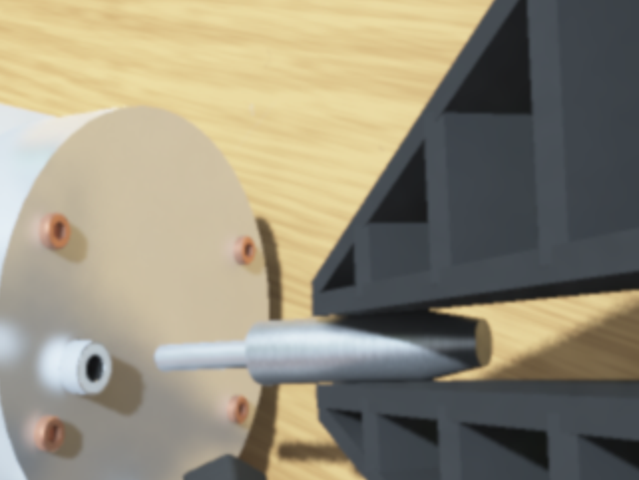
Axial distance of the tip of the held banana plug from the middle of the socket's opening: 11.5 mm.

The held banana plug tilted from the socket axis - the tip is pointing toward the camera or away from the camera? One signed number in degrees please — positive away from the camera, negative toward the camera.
1
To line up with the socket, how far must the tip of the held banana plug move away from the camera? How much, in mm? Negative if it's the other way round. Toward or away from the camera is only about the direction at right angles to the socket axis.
-1.9
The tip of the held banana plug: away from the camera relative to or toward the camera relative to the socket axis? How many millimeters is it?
away, 1.9 mm
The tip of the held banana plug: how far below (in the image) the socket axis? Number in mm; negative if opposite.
-2.4
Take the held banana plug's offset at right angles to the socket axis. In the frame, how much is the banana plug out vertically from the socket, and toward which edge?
2.4 mm, toward the top edge
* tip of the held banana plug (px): x=159, y=358
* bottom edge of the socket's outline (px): x=93, y=382
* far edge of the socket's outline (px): x=103, y=369
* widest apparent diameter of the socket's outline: 29 px
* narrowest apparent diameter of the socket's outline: 19 px
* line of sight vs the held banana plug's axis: 53 degrees
